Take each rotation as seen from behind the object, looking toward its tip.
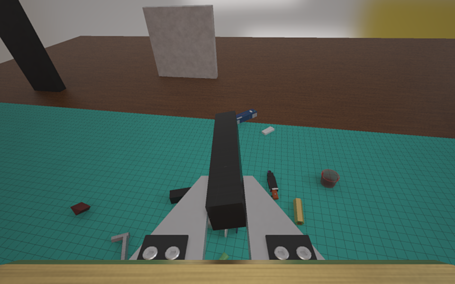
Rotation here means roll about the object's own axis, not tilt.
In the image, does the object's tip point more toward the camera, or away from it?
away
